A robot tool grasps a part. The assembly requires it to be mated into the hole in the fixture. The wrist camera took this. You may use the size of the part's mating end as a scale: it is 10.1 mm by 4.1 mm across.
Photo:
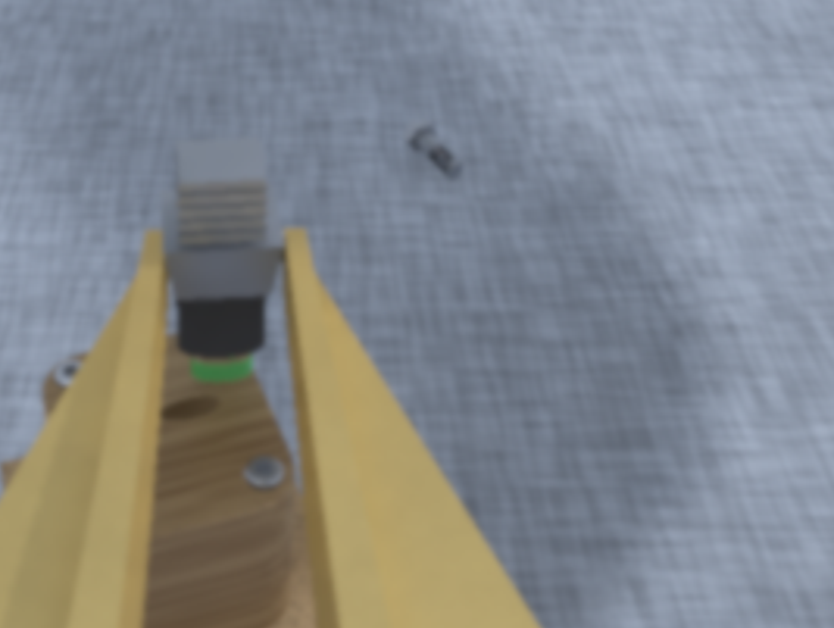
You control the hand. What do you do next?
Turn the part 13° counterclockwise, as seen from its tail end. Shift the part 5 mm left and 5 mm to the near side. Then slide it straight in.

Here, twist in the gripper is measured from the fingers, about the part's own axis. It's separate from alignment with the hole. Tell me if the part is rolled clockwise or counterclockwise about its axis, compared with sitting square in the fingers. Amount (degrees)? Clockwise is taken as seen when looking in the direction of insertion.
counterclockwise, 4°
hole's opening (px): [190, 408]
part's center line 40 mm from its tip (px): [220, 178]
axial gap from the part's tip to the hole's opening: 2 mm
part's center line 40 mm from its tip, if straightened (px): [219, 176]
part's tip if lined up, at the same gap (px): [189, 398]
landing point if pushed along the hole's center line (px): [221, 382]
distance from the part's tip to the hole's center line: 7 mm
